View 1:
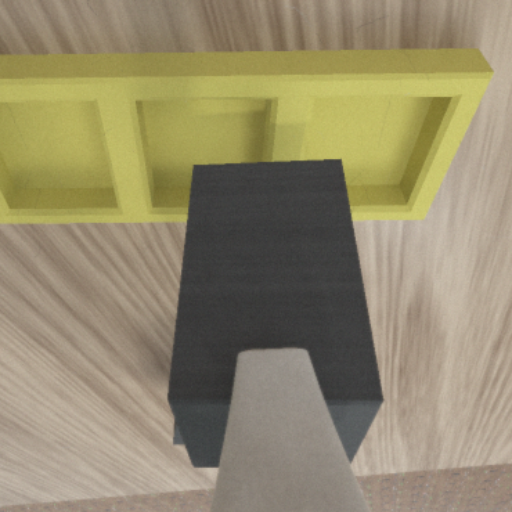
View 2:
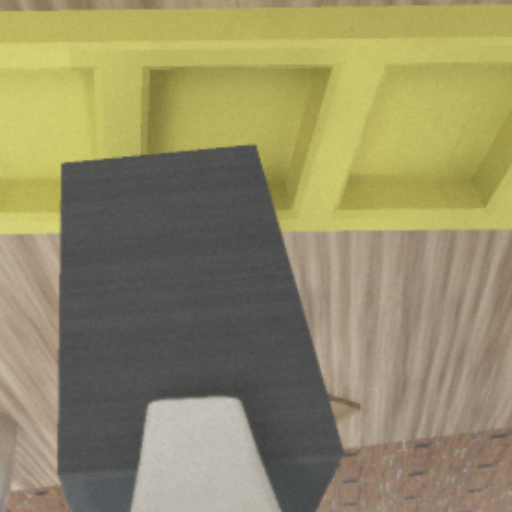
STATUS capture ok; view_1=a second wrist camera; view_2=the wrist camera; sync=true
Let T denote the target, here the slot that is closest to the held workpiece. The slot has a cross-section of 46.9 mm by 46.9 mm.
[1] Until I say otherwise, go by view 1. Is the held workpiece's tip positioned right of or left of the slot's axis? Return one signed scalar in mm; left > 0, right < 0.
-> -21.0
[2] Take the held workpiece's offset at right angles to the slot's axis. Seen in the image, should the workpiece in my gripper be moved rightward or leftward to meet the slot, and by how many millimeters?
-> Leftward, 21.0 mm
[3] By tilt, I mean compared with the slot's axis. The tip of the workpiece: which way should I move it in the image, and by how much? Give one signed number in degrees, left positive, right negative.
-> 3°
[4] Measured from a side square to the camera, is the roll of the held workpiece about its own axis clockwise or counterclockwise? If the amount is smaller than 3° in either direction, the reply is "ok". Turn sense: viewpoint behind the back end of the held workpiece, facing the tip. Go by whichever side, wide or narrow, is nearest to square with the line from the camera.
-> ok
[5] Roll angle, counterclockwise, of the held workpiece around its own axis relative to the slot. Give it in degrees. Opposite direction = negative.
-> +4
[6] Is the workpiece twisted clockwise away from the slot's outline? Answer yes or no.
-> No
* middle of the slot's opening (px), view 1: (205, 162)
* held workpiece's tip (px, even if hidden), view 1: (265, 216)
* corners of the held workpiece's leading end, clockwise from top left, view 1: (196, 165), (338, 159), (321, 258), (208, 260)
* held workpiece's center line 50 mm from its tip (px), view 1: (268, 337)
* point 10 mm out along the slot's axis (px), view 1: (205, 179)
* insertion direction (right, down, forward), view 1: [0.00, -0.83, 0.56]
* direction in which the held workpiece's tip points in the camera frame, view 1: [0.05, -0.83, 0.55]
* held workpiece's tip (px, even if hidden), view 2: (159, 225)
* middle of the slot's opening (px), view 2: (228, 151)
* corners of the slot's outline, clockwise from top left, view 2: (149, 74), (333, 71), (292, 214), (145, 215)
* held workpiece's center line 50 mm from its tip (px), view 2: (179, 384)
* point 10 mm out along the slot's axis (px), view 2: (232, 174)
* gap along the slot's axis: 30.4 mm
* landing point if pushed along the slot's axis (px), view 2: (155, 153)
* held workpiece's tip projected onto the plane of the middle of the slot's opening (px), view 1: (260, 161)
